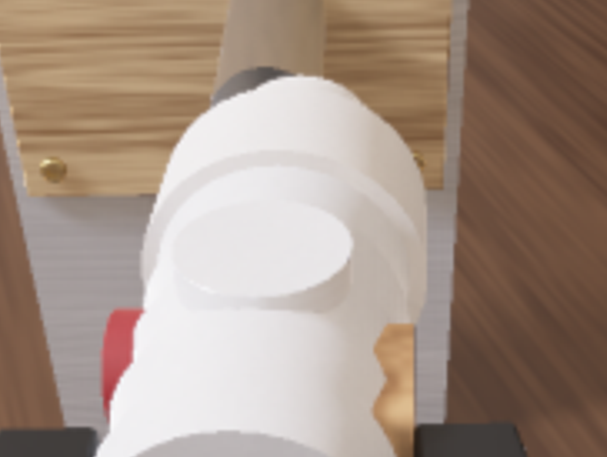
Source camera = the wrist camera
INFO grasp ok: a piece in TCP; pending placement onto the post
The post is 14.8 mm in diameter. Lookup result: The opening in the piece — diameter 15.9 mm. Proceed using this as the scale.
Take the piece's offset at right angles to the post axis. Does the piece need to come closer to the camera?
No.
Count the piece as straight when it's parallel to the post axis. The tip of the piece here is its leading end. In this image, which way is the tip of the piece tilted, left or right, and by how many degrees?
Right, 3 degrees
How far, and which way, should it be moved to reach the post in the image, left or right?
5.0 mm left
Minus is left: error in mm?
5.0 mm
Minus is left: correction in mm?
-5.0 mm
